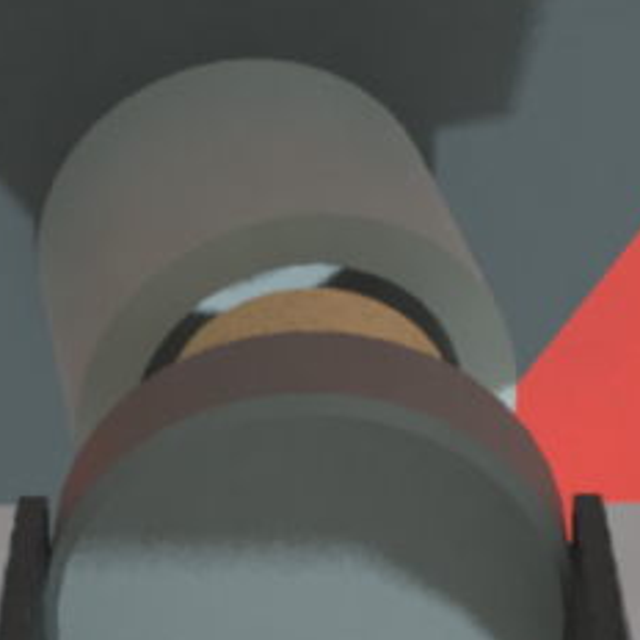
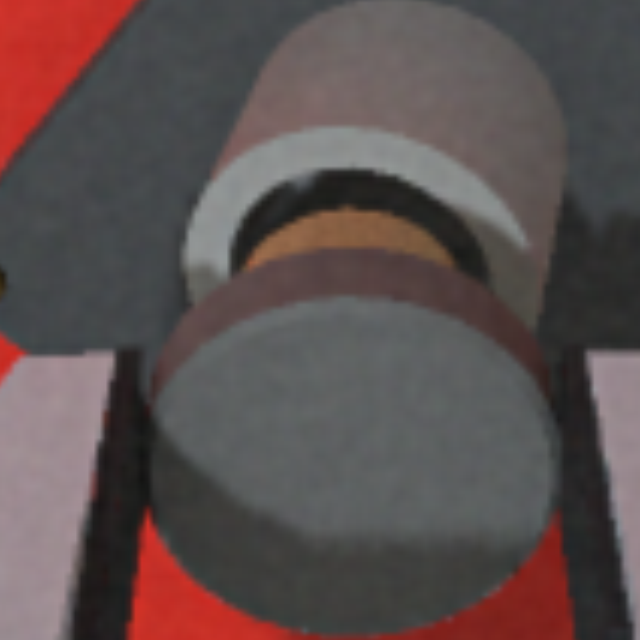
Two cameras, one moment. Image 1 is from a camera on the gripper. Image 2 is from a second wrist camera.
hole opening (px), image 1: (298, 413)
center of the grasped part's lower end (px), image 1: (310, 414)
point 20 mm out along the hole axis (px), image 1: (353, 569)
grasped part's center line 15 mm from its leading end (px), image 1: (310, 534)
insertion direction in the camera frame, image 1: [-0.20, -0.40, 0.89]
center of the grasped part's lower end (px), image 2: (350, 309)
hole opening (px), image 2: (359, 284)
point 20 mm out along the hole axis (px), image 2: (316, 413)
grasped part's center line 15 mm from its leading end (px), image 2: (351, 406)
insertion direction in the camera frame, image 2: [0.19, -0.43, 0.88]
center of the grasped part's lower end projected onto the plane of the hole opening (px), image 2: (355, 295)
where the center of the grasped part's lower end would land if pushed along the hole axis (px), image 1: (304, 397)
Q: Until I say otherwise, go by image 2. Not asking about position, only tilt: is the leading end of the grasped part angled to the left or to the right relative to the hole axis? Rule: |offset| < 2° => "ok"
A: left
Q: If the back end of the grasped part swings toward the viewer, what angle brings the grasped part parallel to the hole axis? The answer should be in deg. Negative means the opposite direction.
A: -4
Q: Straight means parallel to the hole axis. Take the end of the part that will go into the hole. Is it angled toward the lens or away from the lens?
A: Away from the lens
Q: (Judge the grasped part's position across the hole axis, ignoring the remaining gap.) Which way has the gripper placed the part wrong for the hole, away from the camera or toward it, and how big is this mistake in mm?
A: Away from the camera, 1 mm.
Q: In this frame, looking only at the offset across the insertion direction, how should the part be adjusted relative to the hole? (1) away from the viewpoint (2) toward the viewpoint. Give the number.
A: 2
